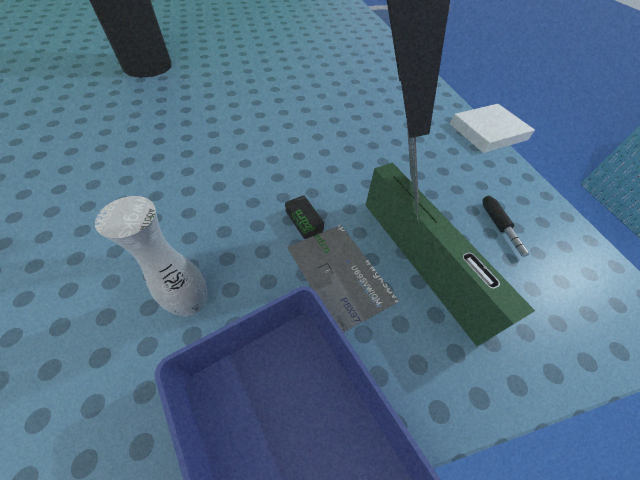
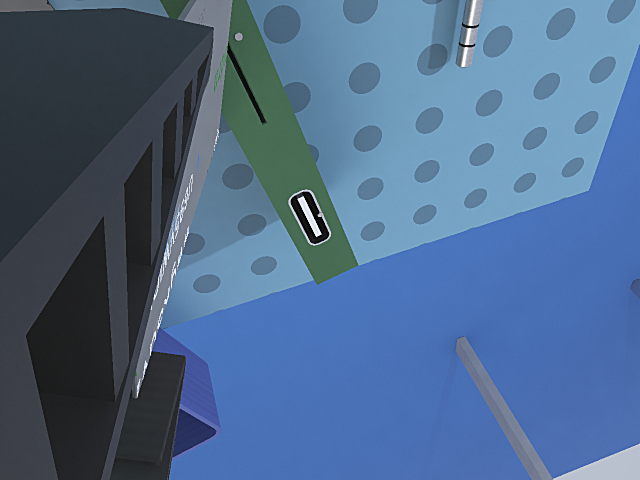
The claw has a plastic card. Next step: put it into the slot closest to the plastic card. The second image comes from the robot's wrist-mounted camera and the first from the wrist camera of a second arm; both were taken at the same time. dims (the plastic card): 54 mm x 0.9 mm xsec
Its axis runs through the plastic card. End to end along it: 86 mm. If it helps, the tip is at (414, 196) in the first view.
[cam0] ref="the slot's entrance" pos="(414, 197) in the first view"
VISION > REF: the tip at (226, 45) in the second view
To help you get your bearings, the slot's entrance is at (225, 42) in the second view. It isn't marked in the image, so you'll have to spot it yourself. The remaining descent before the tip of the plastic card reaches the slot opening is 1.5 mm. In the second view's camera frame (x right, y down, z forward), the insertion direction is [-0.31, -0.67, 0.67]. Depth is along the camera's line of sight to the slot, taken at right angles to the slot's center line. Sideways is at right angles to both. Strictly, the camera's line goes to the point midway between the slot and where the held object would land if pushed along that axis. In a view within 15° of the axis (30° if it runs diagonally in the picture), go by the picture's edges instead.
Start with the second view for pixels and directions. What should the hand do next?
Tilt the plastic card's tail end 17° right and 10° farther from the camera, pivoting on its tip. Roll it 31° counterclockwise, as seen from its tail end. Then guide it straight in.
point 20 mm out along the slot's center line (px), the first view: (422, 178)
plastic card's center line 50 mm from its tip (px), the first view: (411, 141)
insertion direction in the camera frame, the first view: [-0.04, 0.57, 0.82]
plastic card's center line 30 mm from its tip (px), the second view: (205, 98)
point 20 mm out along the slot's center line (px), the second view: (241, 79)
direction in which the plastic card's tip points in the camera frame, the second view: [0.01, -0.65, 0.76]
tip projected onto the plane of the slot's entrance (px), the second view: (224, 43)
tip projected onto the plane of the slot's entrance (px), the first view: (414, 198)
